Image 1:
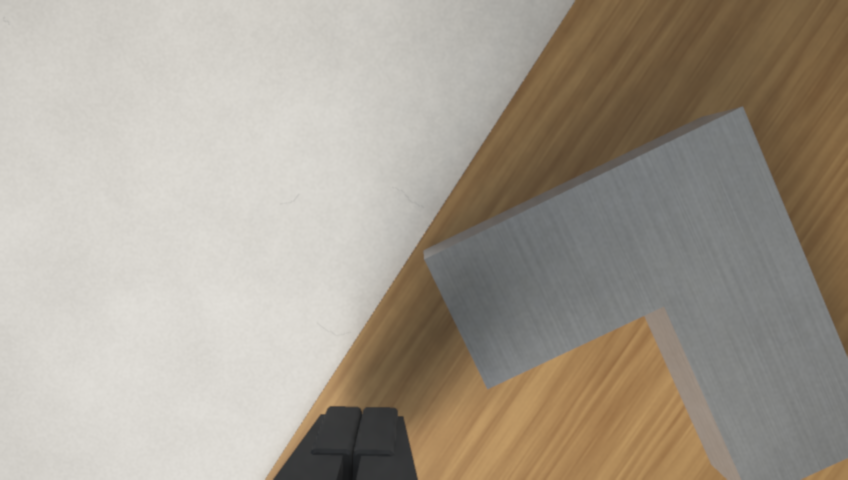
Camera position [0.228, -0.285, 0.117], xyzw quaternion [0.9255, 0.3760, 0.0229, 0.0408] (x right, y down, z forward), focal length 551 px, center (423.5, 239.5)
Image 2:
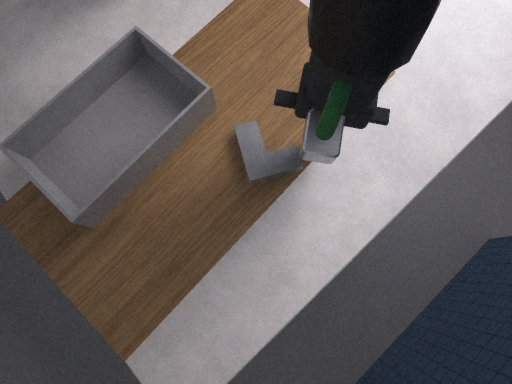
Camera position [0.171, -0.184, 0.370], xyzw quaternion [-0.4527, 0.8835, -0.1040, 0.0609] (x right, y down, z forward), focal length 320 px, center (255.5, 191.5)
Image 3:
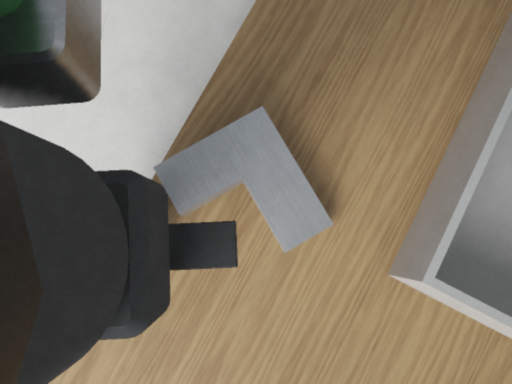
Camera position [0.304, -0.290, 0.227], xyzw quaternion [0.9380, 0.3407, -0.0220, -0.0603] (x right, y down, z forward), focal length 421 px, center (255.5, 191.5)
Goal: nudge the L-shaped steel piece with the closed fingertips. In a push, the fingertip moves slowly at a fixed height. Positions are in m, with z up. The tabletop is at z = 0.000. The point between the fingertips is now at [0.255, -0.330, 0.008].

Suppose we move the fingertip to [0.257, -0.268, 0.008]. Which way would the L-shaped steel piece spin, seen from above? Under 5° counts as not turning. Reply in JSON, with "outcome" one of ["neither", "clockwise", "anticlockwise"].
{"outcome": "clockwise"}

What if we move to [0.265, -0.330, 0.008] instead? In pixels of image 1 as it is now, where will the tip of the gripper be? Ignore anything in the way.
[396, 471]

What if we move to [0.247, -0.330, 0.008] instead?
[332, 411]
